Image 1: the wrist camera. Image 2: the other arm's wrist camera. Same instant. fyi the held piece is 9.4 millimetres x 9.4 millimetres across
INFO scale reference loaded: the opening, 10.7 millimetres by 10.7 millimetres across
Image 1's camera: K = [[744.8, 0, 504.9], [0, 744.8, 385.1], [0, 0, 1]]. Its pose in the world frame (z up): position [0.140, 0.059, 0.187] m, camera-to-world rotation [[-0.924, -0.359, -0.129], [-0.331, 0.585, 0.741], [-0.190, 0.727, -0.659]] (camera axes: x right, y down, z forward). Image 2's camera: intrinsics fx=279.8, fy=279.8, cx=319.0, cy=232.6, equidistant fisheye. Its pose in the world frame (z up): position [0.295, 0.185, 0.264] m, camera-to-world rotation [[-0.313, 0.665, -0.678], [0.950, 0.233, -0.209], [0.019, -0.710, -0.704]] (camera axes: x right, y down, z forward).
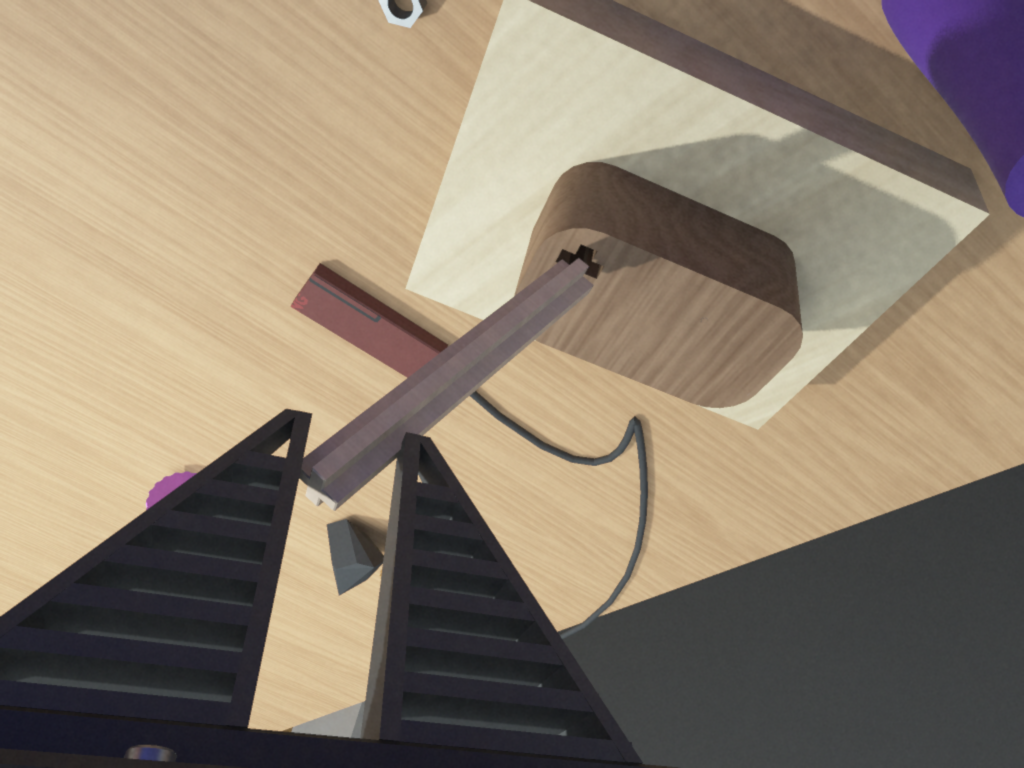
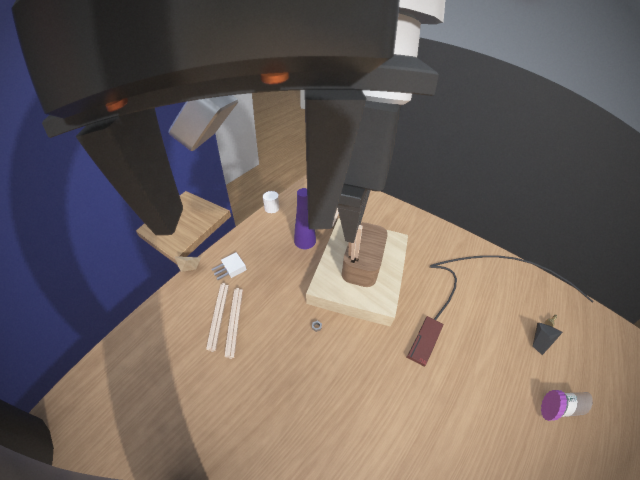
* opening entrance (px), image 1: (579, 264)
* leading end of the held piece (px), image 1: (576, 276)
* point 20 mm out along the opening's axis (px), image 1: (568, 321)
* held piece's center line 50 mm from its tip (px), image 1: (435, 389)
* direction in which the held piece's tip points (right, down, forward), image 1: [0.58, -0.52, 0.63]
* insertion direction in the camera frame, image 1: [0.19, -0.73, 0.66]
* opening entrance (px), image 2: (353, 258)
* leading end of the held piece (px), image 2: (353, 255)
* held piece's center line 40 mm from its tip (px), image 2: (354, 243)
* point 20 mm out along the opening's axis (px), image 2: (355, 245)
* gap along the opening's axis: 5.5 mm
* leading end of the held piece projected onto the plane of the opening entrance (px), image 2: (352, 259)
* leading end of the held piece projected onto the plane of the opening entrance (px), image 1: (579, 261)
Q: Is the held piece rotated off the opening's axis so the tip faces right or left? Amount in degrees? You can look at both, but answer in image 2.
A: right, 1 degree
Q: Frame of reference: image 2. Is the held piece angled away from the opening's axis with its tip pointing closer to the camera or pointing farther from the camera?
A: farther
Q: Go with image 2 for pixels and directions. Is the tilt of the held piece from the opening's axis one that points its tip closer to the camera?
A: no
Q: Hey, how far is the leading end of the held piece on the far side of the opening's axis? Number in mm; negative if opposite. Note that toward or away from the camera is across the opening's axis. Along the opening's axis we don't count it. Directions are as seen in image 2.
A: -0.4
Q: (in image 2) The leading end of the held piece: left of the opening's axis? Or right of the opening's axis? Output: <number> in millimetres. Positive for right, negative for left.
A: -0.7
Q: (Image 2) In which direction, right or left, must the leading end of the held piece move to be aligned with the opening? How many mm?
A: right, 0.7 mm
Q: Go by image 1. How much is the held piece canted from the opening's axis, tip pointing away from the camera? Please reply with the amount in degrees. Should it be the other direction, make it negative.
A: +5
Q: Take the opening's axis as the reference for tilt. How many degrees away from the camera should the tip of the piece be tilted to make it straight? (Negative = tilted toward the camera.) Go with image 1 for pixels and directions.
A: -5°
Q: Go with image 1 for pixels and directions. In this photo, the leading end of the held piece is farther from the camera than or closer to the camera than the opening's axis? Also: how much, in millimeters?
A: closer, 0.8 mm
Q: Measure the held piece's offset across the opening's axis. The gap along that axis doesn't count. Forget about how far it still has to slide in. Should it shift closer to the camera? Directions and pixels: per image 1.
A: No
